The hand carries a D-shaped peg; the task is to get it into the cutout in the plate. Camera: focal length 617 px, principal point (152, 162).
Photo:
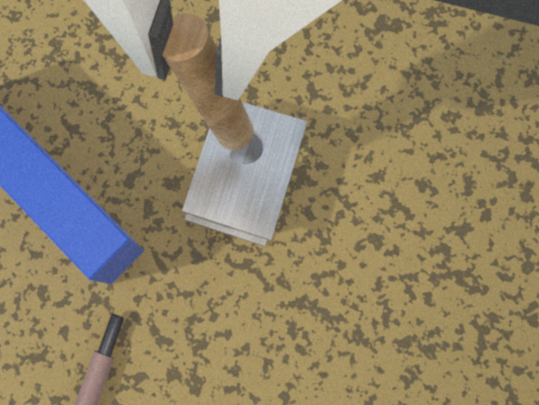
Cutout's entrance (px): (244, 145)
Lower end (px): (234, 132)
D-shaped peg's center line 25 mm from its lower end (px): (216, 98)
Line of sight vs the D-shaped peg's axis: 24 degrees
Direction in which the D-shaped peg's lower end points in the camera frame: [0.32, 0.31, 0.90]
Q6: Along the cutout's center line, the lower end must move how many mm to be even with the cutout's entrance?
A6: Unclear when looking along the axis: about 23 to 46 mm. A look from the side would help.
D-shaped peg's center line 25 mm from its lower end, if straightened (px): (238, 106)
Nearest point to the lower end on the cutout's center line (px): (250, 122)
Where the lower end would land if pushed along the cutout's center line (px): (231, 153)
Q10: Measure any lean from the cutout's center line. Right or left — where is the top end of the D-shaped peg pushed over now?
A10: It is pushed over to the left.
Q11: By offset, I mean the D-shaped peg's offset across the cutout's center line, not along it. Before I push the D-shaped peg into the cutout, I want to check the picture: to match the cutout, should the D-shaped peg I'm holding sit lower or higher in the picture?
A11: higher
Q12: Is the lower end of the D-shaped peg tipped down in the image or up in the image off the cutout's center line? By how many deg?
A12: 6 degrees down
